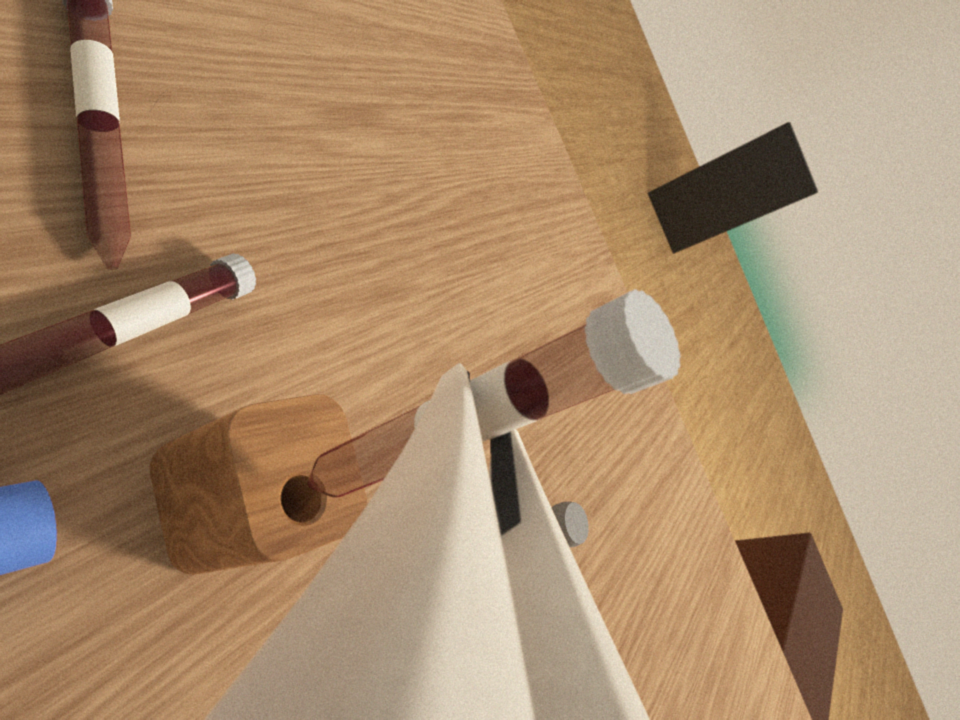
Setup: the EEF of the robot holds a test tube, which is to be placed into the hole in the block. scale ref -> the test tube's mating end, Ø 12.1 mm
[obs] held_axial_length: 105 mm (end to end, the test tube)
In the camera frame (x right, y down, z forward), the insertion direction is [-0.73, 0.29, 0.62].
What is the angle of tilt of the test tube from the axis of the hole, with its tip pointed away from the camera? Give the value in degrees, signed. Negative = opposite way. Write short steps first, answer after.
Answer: If it were straight, the test tube would be seen about 34° from end-on
It's seen about 32° from end-on
Its rear end leans 34 - 32 = 2° nearer to the camera, so its tip points further from the camera
So: 2
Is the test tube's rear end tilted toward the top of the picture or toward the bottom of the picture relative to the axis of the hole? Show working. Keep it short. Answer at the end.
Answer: Tip at [312, 483]
50 mm back along its center line: [431, 431]
If it were straight, that would be at [444, 445]
The difference has a component of 17.0 px toward the top of the picture
At about 4.69 px/mm, that's 17.0 / 4.69 = 3.6 mm
Its rear end leans asin(3.6 / 50) = 4° that way, so its tip points toward the bottom of the picture
So: Up
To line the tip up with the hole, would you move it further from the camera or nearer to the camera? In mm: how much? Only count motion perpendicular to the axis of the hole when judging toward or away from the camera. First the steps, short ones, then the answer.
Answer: Tip at [312, 483], hole at [303, 497]
Gap along the axis ≈ 9.1 mm
Pushed straight in, it lands at [293, 488]
Its miss has a component of 7.7 px nearer to the camera
Scale that way ≈ 3.21 px/mm
Offset = 7.7 / 3.21 = 2.4 mm
So: Further, 2.4 mm
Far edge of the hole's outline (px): [323, 492]
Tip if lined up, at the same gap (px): [322, 492]
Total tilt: 5°
